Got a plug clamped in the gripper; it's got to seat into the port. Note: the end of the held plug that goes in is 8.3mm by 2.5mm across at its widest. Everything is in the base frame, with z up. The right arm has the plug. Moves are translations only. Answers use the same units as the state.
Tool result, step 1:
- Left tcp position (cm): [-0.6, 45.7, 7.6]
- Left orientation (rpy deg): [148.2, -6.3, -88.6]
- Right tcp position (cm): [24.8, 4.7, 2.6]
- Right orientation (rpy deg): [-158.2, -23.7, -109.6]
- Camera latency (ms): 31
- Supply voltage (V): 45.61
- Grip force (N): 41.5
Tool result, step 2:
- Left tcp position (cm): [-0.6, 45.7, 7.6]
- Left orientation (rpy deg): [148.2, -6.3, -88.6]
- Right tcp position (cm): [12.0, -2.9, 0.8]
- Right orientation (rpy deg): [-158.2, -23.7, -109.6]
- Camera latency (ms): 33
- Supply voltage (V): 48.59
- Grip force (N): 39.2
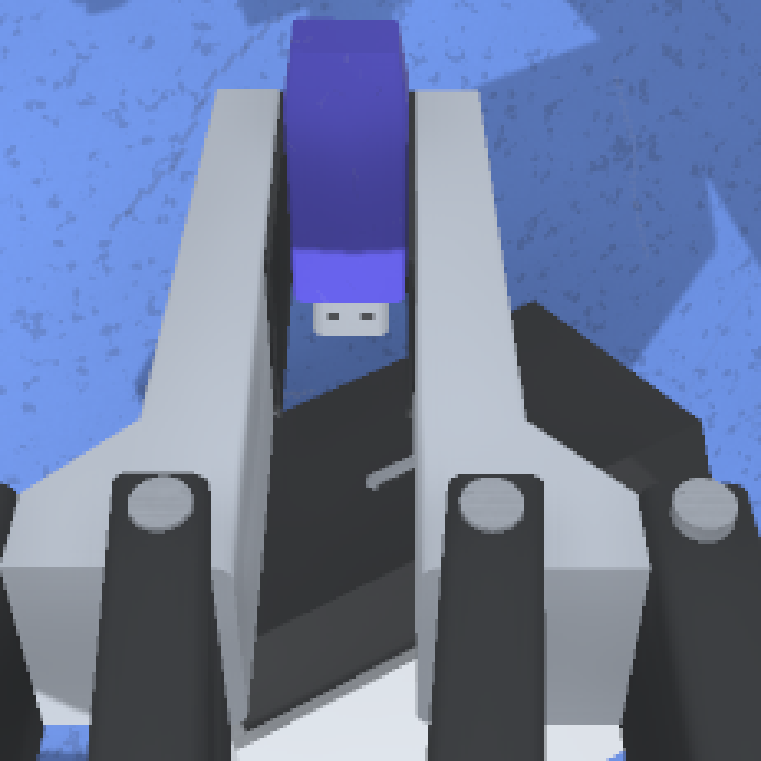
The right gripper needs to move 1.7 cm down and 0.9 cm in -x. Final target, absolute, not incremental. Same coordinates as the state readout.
[11.1, -2.9, -0.9]
